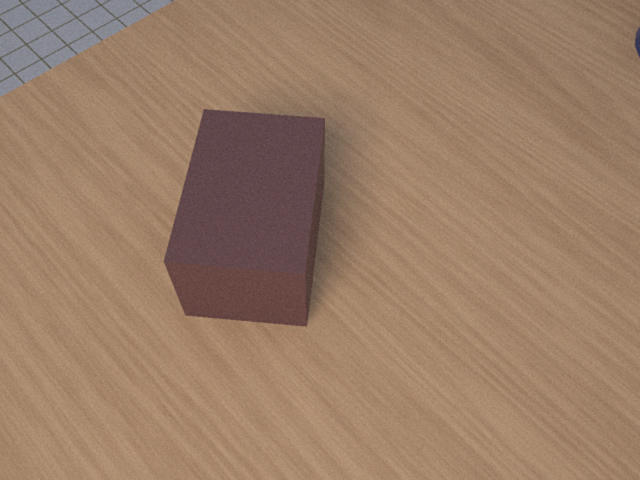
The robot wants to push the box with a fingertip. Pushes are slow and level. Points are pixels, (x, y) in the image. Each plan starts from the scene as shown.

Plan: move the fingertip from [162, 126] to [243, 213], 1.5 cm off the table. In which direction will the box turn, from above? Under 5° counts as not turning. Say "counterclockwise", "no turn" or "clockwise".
clockwise

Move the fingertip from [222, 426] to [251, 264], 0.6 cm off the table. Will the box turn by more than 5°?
No
